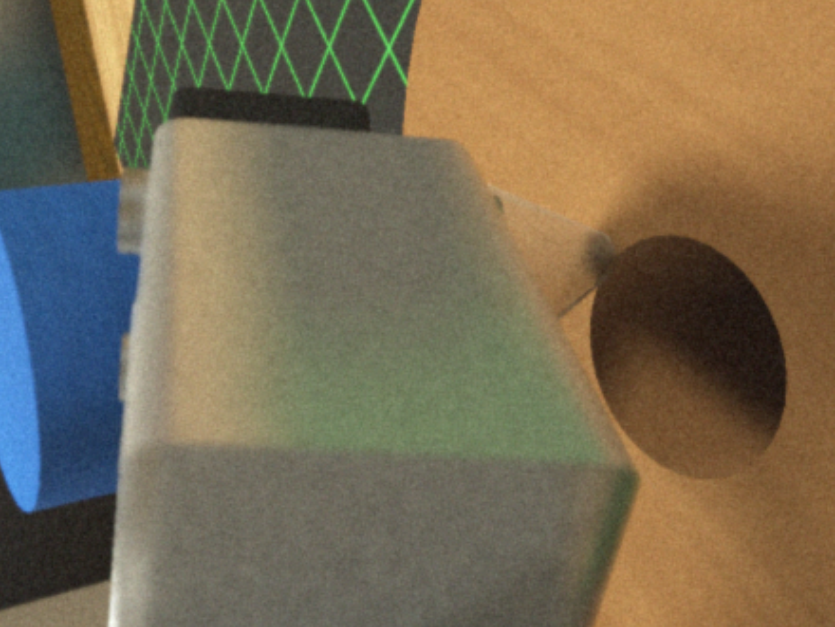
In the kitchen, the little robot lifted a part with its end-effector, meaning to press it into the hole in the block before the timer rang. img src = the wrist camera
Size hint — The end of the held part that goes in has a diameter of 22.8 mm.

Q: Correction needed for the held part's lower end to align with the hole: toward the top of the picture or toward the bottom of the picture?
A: Down

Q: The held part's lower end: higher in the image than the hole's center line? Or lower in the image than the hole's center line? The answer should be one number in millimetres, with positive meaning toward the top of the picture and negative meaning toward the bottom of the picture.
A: 13

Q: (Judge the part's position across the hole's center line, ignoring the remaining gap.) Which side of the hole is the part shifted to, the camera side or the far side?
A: The far side, 8 mm.

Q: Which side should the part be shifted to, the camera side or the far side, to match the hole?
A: The camera side, 8 mm.

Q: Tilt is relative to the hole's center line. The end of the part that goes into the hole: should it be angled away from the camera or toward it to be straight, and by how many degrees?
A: Toward the camera, 5°

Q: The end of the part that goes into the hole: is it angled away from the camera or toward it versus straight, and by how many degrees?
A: Away from the camera, 5°

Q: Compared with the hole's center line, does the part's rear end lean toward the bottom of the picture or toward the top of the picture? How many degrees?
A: 1 deg up

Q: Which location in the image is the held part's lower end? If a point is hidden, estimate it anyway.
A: (597, 255)

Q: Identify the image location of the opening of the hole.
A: (676, 357)

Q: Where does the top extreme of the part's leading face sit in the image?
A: (591, 231)

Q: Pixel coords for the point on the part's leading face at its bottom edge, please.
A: (602, 279)

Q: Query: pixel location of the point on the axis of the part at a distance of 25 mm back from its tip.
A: (418, 285)

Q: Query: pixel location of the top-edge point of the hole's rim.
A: (646, 238)

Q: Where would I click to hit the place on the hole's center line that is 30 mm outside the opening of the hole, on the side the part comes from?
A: (436, 418)

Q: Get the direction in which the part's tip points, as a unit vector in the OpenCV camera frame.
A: [0.90, -0.16, 0.40]

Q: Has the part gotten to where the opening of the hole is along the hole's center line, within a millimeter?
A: Yes

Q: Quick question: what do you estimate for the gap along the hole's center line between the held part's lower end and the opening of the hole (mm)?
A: 0

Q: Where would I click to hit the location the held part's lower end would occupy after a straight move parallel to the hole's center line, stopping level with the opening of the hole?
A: (600, 255)

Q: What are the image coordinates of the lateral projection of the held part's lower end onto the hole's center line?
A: (673, 358)
